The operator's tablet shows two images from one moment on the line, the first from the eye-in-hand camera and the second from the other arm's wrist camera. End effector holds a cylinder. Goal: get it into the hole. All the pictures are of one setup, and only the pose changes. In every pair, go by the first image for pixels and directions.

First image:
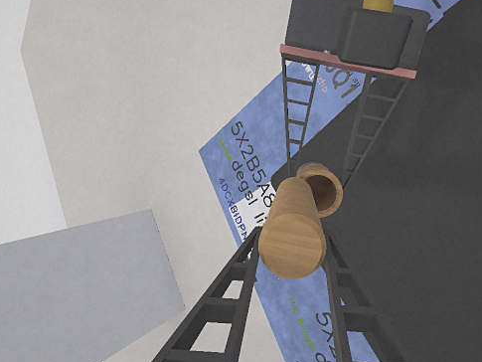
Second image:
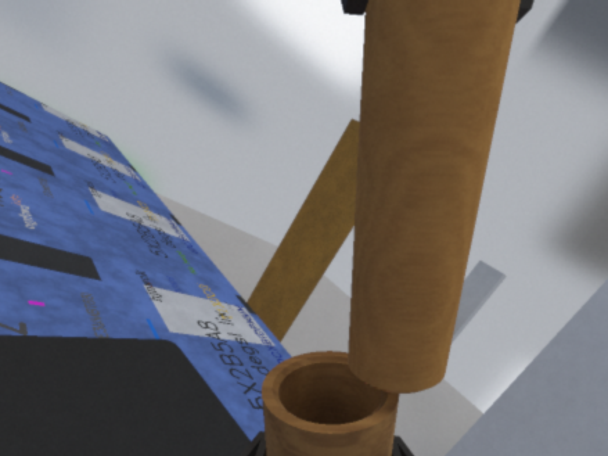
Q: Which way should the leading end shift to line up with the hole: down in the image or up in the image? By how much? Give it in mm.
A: down, 0.6 mm

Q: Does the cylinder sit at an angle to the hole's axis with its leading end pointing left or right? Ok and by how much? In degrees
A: 0 degrees

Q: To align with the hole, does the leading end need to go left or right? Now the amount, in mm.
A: right, 19.0 mm

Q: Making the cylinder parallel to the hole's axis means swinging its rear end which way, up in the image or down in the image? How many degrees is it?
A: 0 degrees

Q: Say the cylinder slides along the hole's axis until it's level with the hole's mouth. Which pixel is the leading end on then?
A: [294, 192]

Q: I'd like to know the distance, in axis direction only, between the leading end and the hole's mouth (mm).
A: 4.0 mm

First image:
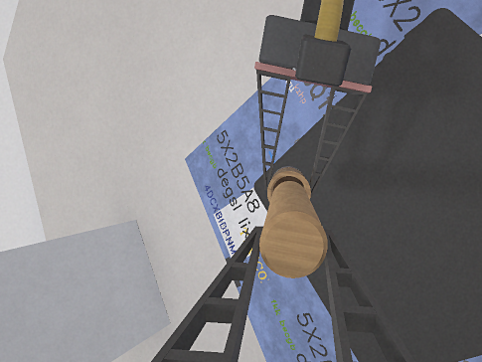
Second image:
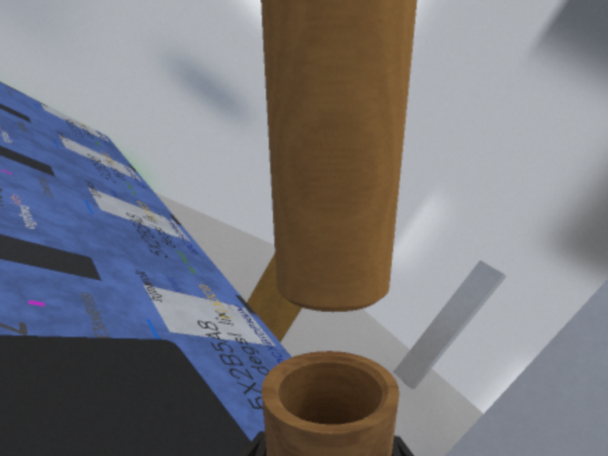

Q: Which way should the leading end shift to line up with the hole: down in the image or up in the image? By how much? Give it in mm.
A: down, 0.9 mm

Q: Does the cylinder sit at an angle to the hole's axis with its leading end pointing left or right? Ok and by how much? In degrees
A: 0 degrees

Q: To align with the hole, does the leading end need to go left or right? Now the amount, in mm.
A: left, 0.1 mm

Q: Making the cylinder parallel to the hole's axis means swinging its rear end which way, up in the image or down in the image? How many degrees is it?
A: 0 degrees

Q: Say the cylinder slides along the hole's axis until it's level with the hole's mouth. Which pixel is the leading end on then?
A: [289, 191]

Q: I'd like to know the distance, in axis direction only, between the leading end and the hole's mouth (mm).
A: 28.7 mm
